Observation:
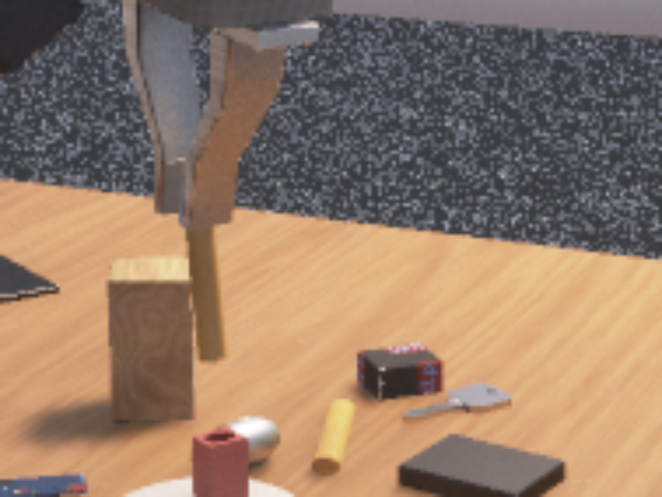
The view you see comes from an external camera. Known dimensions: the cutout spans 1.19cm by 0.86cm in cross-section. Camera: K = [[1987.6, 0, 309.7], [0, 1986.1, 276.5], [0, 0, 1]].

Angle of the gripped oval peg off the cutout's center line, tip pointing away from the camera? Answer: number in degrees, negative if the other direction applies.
-6
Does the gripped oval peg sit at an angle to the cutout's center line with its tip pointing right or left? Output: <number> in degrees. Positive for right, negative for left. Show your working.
Tip at x=212, y=359
30 mm back along its center line: x=204, y=273
If it were straight, that would be at x=211, y=275
The difference has a component of 6.7 px left
At about 2.97 px/mm, that's 6.7 / 2.97 = 2.3 mm
Its upper end leans asin(2.3 / 30) = 4° that way, so its tip points right
Answer: 4
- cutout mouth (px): x=219, y=436
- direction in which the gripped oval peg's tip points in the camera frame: [0.08, 0.98, 0.20]
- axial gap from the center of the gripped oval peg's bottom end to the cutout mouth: 27.8 mm
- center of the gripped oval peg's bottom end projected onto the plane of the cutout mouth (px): x=214, y=435
